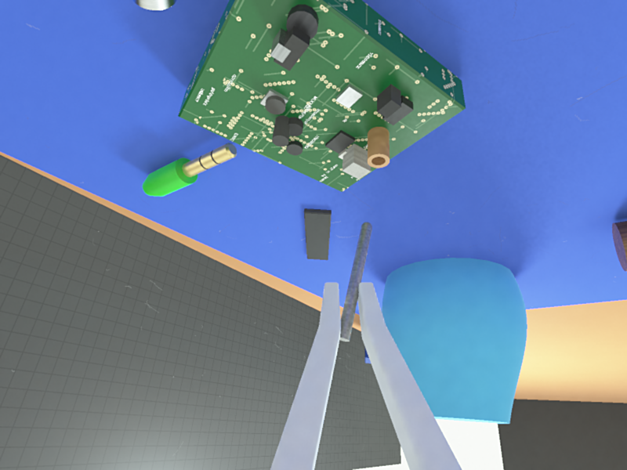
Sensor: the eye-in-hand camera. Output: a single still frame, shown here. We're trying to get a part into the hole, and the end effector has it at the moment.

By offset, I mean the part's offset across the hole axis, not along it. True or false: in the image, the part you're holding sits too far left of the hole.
True
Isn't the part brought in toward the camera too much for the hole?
No
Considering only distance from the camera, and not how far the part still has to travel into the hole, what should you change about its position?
Move it closer to the camera
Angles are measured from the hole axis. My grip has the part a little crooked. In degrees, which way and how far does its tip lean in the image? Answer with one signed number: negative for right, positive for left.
-10°
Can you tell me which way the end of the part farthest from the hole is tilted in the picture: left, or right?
Left
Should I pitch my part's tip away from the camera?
No.
